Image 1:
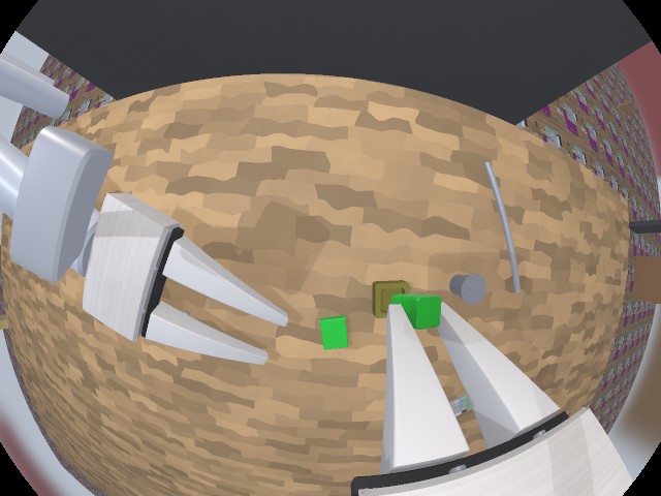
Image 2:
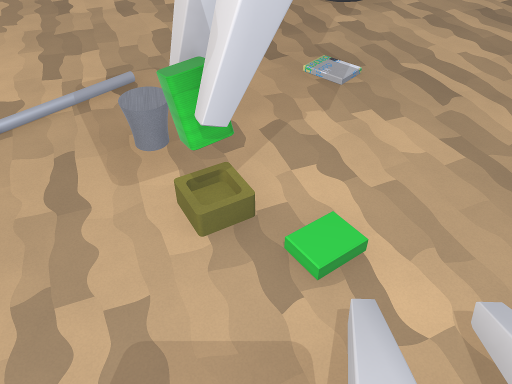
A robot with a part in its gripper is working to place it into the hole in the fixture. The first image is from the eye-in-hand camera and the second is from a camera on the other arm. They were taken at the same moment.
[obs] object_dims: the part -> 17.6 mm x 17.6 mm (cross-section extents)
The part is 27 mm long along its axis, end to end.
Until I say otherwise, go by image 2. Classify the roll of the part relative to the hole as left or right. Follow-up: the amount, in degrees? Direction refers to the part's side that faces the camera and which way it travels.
left, 3 degrees
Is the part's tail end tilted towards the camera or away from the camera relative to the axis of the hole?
away
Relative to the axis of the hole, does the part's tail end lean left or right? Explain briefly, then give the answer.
Tip at (206, 136)
20 mm back along its center line: (190, 86)
If it were straight, that would be at (202, 88)
The difference has a component of 11.9 px left
At about 2.86 px/mm, that's 11.9 / 2.86 = 4.2 mm
Its tail end leans asin(4.2 / 20) = 12° that way, so its tip points right
Answer: left
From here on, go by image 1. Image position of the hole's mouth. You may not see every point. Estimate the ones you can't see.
(392, 300)
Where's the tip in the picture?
(402, 307)
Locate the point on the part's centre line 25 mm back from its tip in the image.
(427, 312)
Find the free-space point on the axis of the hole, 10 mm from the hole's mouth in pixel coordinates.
(396, 303)
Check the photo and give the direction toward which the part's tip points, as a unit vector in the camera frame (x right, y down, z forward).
[-0.28, 0.11, 0.95]
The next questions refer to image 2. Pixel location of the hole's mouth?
(213, 186)
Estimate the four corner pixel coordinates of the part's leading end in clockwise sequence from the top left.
(178, 139), (219, 123), (236, 134), (192, 152)
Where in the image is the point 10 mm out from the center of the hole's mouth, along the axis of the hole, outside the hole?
(212, 167)
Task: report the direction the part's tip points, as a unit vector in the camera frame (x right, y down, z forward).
[0.24, 0.84, 0.48]
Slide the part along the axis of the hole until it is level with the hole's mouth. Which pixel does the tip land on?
(211, 187)
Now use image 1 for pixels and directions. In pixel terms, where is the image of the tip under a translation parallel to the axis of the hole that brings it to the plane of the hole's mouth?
(392, 299)
